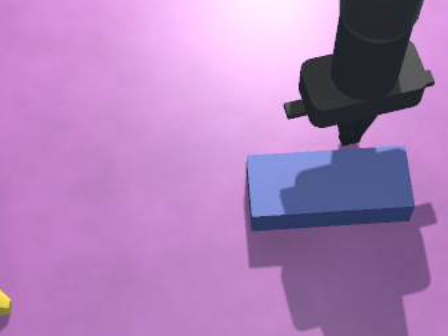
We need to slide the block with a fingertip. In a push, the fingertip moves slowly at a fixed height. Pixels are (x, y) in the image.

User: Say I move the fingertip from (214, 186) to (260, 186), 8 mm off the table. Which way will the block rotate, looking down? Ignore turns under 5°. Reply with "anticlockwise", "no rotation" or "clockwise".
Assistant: no rotation

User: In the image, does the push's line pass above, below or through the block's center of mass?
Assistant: Through it

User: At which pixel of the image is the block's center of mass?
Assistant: (328, 188)

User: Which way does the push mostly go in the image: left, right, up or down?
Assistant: right
